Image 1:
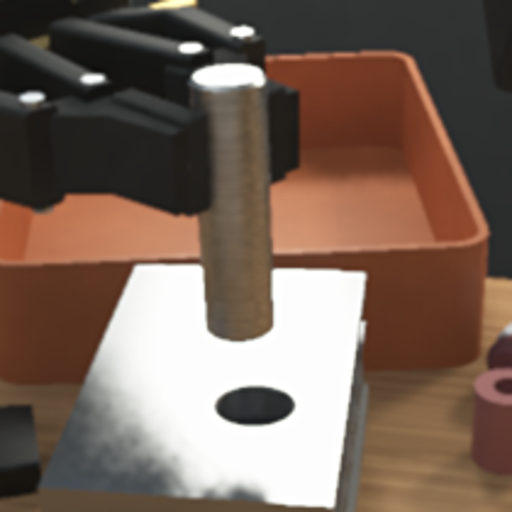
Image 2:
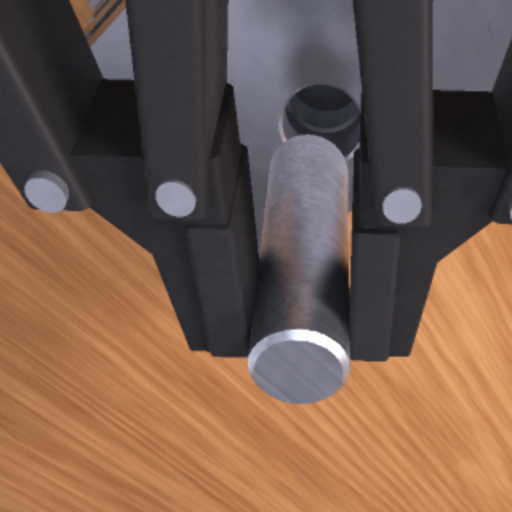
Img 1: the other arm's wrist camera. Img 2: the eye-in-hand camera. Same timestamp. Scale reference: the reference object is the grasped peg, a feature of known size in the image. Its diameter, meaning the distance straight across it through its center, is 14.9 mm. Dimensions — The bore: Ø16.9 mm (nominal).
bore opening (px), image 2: (322, 127)
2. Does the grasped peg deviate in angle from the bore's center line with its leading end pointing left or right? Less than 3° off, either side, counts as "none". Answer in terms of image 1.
none
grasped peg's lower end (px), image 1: (240, 330)
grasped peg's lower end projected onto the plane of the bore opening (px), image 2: (313, 118)
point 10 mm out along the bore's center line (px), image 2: (320, 155)
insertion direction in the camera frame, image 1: [0.04, 0.88, 0.48]
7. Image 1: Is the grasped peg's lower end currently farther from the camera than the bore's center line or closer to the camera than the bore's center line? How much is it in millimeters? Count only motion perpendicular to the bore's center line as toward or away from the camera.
0.1 mm farther
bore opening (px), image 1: (254, 405)
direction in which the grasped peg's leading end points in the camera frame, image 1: [0.06, 0.90, 0.43]
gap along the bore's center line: 18.5 mm
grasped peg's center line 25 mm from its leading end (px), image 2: (305, 249)
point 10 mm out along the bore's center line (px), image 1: (253, 365)
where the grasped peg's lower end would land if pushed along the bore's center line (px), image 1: (242, 405)
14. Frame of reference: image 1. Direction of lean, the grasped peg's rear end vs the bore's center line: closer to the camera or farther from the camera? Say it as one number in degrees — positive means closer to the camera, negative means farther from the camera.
-3
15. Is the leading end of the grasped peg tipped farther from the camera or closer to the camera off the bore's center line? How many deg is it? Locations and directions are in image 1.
3° closer
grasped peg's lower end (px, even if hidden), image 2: (309, 170)
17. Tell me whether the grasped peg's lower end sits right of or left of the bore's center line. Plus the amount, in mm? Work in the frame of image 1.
2.6 mm left
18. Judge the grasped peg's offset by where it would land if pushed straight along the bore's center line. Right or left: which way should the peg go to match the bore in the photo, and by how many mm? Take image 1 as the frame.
Right, 2.6 mm
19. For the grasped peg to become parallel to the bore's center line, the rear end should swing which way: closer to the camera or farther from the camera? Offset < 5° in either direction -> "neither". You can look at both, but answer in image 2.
neither
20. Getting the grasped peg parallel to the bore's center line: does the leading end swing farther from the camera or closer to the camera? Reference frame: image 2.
closer
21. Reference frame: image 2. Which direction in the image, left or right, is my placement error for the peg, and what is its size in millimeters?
Left, 2.0 mm
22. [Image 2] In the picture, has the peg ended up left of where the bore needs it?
Yes
